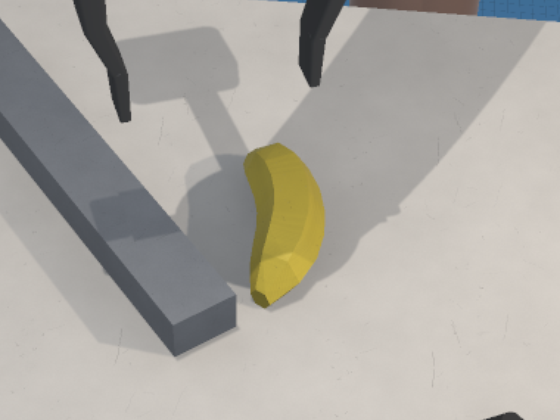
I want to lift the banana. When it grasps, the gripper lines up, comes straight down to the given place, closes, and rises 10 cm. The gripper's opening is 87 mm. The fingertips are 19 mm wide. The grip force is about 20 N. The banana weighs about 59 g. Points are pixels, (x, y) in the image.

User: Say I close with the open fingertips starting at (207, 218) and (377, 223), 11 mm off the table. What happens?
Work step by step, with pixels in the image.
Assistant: Way in: clear.
The fingers overlap it by 19 mm from their tips.
Width at the pads: 35 mm
Once gripped, the pads press on it about 5° from head-on.
Weight: about 59 g
Center of mass: (283, 213), 4 mm horizontally from the middle of where it's gripped
The pads can hold that.
Answer: It's held firmly, and lifts cleanly.
